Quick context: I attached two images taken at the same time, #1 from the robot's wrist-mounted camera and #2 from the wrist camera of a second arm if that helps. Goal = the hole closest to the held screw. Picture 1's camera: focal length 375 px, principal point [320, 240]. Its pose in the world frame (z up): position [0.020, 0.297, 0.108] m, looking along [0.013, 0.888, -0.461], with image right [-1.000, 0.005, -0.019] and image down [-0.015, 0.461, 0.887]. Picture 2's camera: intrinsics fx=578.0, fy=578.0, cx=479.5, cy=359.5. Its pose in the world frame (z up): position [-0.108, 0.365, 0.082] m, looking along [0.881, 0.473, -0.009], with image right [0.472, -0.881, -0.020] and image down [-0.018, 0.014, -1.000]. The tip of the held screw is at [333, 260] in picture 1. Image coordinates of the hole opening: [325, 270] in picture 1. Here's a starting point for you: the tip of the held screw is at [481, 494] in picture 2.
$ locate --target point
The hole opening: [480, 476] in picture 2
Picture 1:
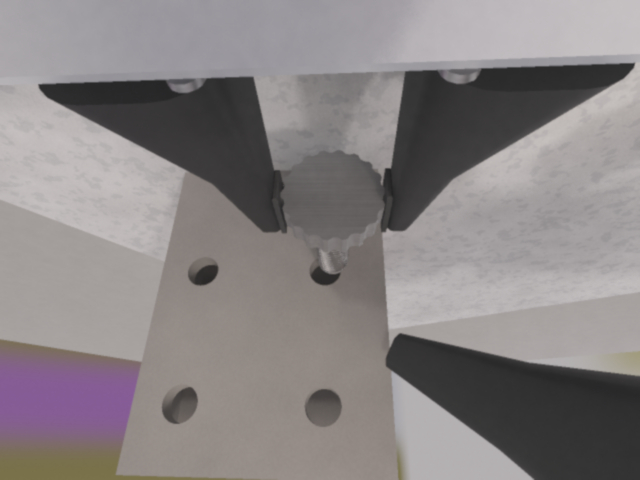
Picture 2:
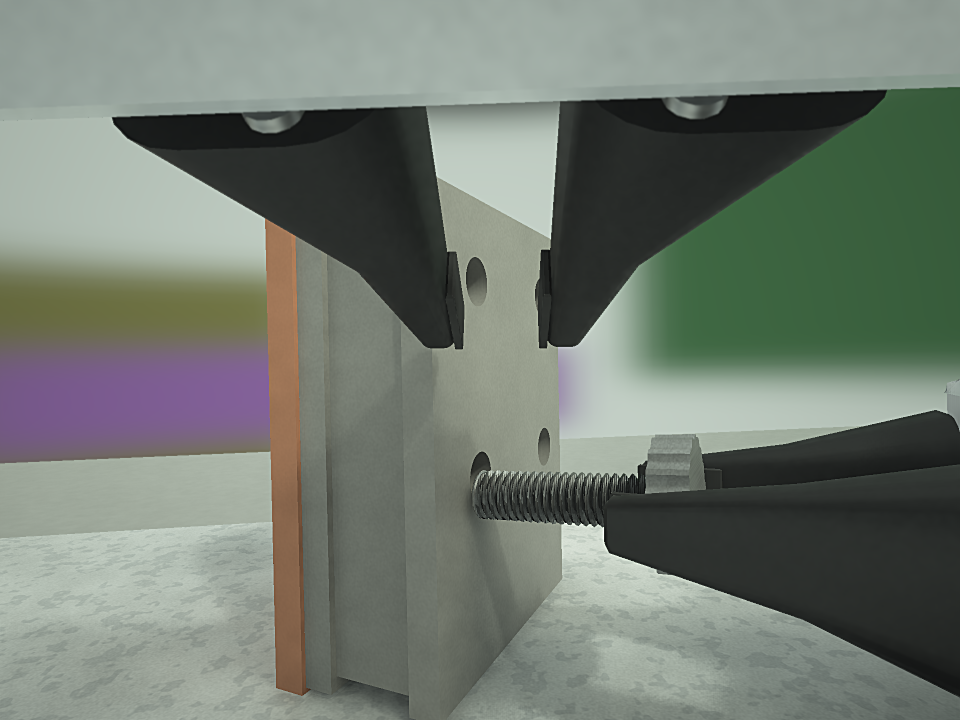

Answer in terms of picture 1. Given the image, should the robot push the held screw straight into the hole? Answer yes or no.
No. Swing the held screw's back end 3° to the far side, pivoting on its leading end. Move the held screw 0.35 cm left and 0.34 cm to the near side. Then push it straight in.

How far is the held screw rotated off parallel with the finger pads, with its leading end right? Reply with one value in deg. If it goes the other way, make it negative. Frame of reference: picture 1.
-1
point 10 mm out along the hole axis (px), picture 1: [323, 260]
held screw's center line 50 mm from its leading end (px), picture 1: [332, 193]
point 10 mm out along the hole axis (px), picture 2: [517, 479]
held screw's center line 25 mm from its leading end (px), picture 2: [580, 498]
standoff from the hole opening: 0.17 cm
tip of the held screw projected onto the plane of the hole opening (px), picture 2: [475, 493]
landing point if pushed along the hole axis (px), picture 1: [333, 262]
